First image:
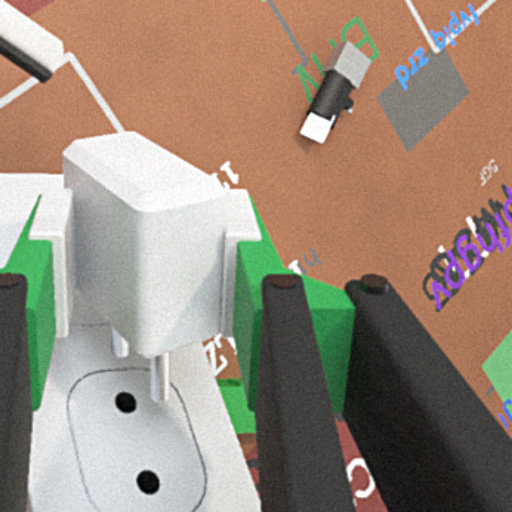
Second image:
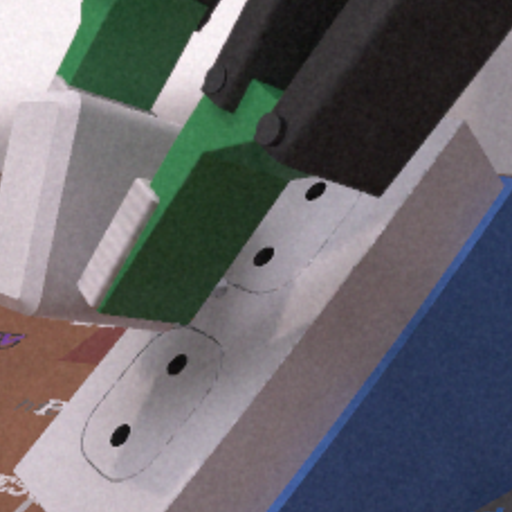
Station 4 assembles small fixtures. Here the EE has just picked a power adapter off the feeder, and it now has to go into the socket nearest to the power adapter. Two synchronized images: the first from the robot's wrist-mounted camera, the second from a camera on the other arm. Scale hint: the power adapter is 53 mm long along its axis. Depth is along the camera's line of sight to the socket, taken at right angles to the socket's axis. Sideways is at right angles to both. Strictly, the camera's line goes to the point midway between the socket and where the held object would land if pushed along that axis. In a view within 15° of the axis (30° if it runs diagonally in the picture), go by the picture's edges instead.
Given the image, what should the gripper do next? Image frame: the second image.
Tilt the power adapter's rear end 23 degrees right and 19 degrees farther from the camera, pivoting on its leading end. Turn it 8 degrees clockwise, as seen from its rear end. Move the power adapter 12.4 mm right and 2.0 mm farther from the camera. Then slide it straight in.
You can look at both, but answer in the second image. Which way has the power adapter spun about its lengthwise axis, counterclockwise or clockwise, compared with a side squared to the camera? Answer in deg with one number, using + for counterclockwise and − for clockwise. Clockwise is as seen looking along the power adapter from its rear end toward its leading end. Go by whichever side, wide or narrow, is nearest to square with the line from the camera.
1
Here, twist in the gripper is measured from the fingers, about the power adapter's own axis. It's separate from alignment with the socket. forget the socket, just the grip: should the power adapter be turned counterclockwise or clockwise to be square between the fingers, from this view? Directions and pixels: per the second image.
clockwise
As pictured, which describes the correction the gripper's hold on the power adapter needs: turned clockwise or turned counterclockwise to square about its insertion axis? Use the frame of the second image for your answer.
It needs to be turned clockwise.
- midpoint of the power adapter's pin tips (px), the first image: (139, 374)
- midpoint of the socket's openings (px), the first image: (136, 441)
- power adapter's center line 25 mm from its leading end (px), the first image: (139, 279)
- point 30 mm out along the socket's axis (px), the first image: (184, 375)
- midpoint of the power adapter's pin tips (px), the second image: (231, 243)
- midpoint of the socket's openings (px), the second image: (290, 223)
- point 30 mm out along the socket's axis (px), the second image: (208, 128)
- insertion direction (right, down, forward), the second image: [0.58, 0.61, 0.53]
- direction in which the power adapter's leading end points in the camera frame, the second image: [0.71, 0.14, 0.69]
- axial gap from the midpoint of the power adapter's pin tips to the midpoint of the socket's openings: 7.4 mm
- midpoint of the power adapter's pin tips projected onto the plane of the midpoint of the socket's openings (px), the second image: (250, 265)
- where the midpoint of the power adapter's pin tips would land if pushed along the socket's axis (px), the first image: (129, 390)
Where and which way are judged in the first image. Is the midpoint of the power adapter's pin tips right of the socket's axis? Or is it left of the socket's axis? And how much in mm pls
8.0 mm left
